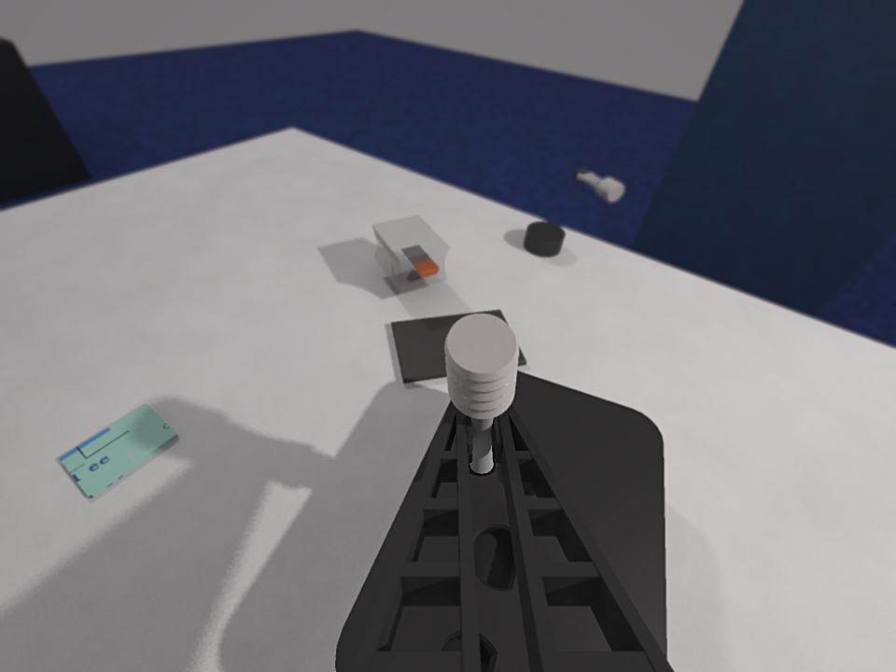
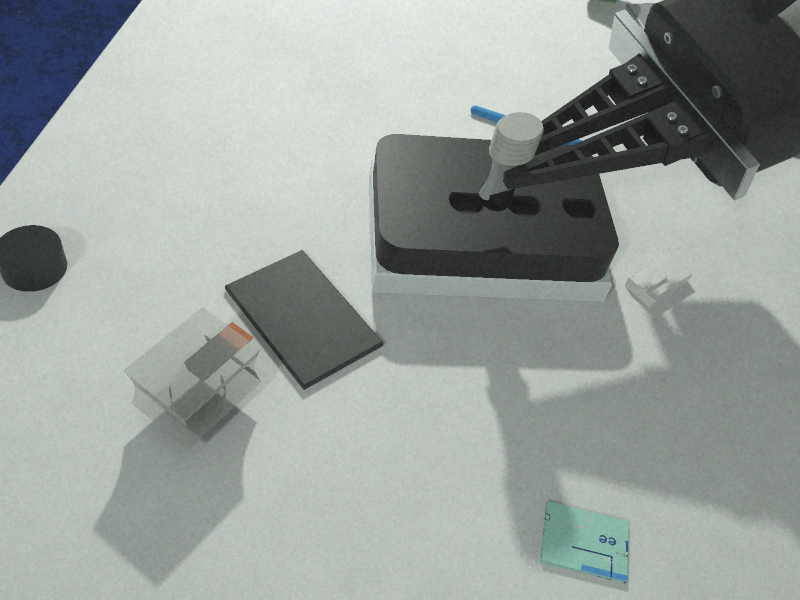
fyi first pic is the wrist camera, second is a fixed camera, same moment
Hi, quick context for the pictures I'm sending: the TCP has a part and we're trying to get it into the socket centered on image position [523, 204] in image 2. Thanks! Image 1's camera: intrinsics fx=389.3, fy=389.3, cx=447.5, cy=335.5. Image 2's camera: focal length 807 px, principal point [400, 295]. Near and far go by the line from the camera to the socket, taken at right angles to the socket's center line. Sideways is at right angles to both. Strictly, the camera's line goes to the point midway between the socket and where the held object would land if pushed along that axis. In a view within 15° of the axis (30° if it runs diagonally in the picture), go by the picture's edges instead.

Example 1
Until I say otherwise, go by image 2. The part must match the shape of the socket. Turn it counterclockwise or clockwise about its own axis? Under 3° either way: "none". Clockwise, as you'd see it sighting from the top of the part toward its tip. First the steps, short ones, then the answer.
Across its tip, its midline runs from [482, 203] to [507, 196]
Matched to the socket, that would run from [480, 198] to [509, 200]
So it's rolled about 22° counterclockwise
So: clockwise
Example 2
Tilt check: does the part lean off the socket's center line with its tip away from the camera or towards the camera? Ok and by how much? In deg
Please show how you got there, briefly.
If it were straight, the part would be seen about 48° from end-on
It's seen about 41° from end-on
Its top leans 48 - 41 = 7° towards the camera, so its tip points away from the camera
So: away, 7°
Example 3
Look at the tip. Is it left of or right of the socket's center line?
left
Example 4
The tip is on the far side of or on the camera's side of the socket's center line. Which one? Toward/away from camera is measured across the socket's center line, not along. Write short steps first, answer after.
Image 2: tip at [495, 199], socket at [523, 204]
Image 1: tip at [479, 455], socket at [499, 555]
Let g be the gap along the axis, d the offset away from image 2's camera, and s the offset to the right in image 2
s ≈ -12.8 mm
In image 2 it looks -1.8 mm out along the axis: 0.74 g + 0.67 d + 0.02 s = -1.8
In image 1 it looks -17.0 mm across the axis (right is positive): 0.99 d - 0.13 s = -17.0
Solving: g = 15.0 mm, d = -18.9 mm
So: camera's side
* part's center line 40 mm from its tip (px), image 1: [481, 358]
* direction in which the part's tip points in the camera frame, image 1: [0.05, 0.74, 0.67]
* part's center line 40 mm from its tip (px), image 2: [517, 135]
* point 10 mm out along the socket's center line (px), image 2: [529, 188]
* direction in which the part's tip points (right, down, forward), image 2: [-0.12, 0.53, 0.84]
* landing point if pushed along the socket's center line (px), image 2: [488, 223]
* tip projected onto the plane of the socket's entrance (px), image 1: [474, 478]
